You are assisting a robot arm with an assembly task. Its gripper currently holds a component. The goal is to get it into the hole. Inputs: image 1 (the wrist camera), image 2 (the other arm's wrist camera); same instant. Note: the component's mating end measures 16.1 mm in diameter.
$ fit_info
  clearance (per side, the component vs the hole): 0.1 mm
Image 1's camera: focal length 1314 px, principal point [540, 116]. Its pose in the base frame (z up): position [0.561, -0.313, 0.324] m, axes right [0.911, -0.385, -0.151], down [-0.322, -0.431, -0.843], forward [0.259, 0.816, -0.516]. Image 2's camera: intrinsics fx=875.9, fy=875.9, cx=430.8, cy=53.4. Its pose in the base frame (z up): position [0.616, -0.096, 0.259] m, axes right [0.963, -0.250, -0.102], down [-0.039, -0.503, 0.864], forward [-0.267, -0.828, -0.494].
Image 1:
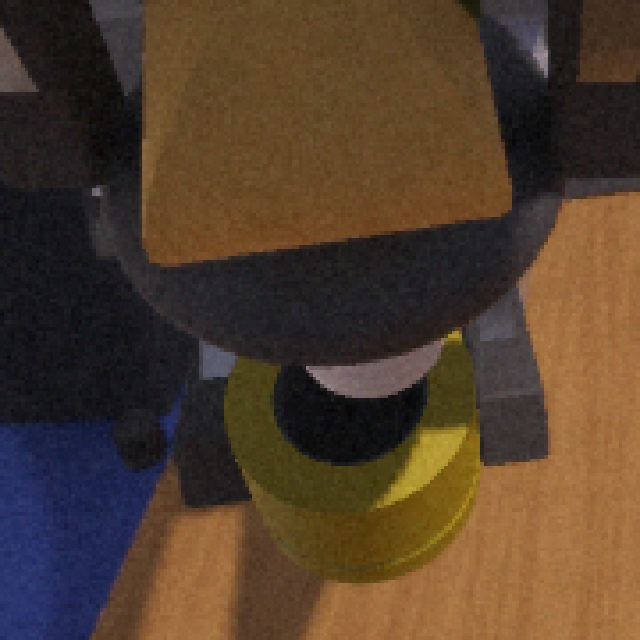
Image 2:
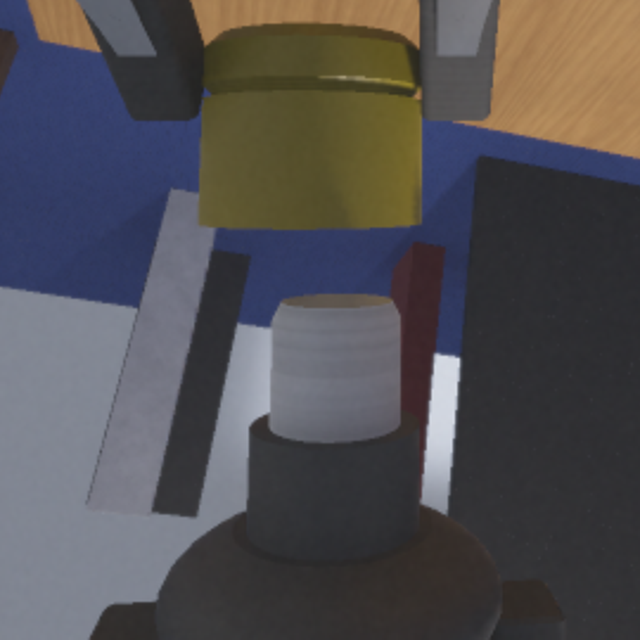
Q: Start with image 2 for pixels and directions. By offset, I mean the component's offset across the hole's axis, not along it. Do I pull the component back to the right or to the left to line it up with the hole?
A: left
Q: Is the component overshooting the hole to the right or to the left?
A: right
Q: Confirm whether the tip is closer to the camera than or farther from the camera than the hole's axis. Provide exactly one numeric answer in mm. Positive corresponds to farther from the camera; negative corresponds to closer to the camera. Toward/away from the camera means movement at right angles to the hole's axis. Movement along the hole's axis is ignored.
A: -1.5
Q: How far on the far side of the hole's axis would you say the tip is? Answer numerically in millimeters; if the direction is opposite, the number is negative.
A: -1.5
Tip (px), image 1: [373, 339]
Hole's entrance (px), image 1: [350, 392]
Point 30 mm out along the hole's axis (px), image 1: [316, 250]
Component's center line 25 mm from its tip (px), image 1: [348, 209]
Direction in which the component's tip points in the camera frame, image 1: [-0.01, 0.62, 0.79]
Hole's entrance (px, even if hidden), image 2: [311, 223]
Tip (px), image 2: [337, 300]
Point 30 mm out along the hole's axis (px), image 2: [306, 469]
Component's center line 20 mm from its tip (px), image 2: [334, 468]
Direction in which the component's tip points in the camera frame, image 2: [0.00, -0.99, 0.14]
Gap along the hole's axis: 9.5 mm
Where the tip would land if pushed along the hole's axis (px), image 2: [338, 223]
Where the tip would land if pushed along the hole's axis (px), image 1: [381, 379]
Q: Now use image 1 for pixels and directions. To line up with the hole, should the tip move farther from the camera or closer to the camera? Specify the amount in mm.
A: 0.6 mm closer
